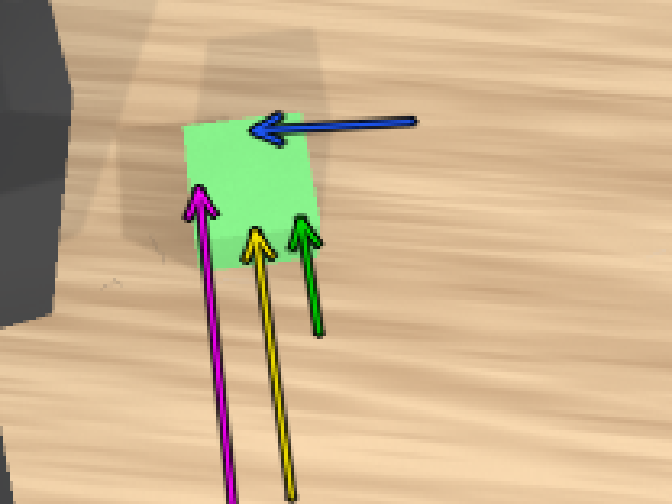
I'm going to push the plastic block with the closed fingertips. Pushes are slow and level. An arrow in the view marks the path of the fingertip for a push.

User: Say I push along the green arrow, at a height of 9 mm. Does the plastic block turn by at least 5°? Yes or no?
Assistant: Yes
